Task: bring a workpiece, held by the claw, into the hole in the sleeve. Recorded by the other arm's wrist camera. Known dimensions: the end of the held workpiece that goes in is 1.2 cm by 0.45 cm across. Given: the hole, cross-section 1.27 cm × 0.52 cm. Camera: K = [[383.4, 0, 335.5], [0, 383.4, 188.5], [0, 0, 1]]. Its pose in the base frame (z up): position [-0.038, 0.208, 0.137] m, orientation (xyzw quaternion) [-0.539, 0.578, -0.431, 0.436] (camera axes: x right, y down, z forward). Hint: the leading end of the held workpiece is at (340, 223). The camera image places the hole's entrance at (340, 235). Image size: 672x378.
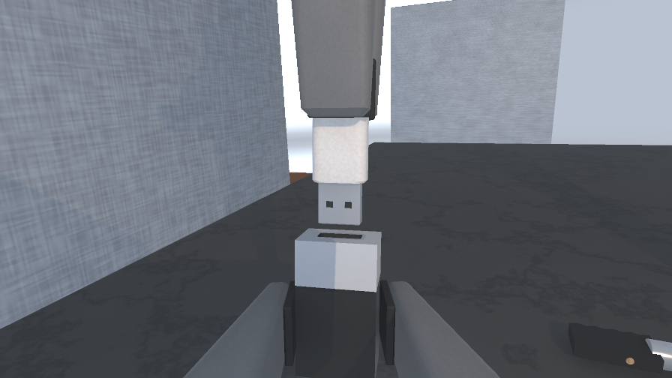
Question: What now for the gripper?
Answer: It's lined up and straight, so slide it straight in.

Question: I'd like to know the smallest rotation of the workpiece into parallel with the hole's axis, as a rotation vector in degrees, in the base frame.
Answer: [0, 0, 0]

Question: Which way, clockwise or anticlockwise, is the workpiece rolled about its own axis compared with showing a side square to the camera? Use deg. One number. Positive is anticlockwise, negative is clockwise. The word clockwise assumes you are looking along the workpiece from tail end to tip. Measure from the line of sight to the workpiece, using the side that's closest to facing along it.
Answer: -9.9

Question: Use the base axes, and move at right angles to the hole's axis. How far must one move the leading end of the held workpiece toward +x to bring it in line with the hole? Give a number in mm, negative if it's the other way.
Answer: 0

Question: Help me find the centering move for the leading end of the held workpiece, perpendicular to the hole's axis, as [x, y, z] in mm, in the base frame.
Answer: [0.0, 0.0, 0.0]

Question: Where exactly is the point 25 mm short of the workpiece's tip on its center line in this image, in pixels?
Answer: (340, 135)

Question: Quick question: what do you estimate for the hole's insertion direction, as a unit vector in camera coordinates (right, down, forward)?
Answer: [-0.01, 0.99, 0.12]

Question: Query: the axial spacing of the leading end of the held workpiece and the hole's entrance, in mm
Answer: 4 mm

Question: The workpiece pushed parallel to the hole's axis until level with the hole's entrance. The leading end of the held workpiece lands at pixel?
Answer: (340, 235)

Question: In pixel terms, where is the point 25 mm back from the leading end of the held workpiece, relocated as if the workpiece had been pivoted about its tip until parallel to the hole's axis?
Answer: (340, 135)
